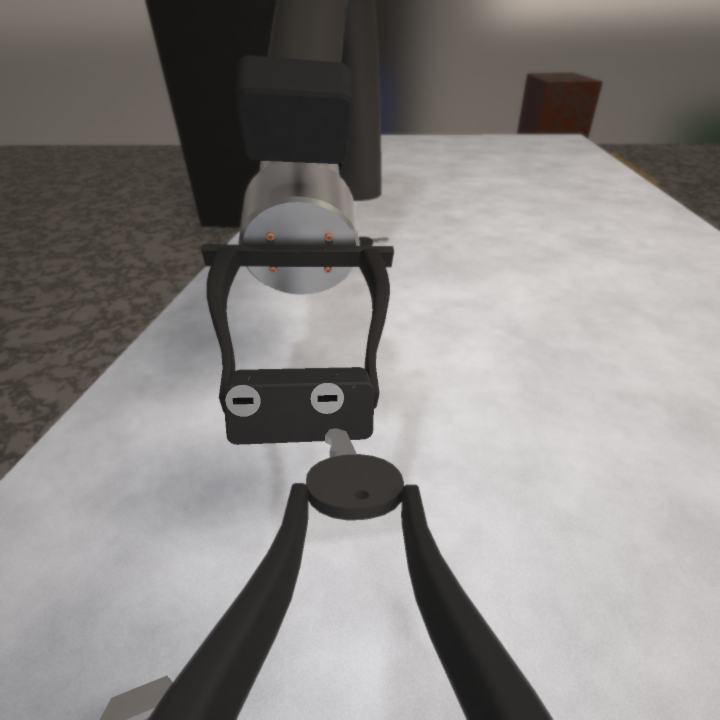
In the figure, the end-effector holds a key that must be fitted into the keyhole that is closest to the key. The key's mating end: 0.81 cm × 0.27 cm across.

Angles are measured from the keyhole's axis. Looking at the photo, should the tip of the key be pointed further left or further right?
It should be pointed further right.

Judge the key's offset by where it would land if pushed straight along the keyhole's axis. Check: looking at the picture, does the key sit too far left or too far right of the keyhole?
Too far right

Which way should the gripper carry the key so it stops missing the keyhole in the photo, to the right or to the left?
It should carry it to the left.

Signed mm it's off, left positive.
-0.7 mm

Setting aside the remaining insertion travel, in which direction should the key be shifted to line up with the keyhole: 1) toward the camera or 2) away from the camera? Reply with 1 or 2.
1

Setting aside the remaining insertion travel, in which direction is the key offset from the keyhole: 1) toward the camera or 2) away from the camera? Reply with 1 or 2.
2

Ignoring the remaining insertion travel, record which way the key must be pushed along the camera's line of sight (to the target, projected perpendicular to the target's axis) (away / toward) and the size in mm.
Toward, 1.1 mm
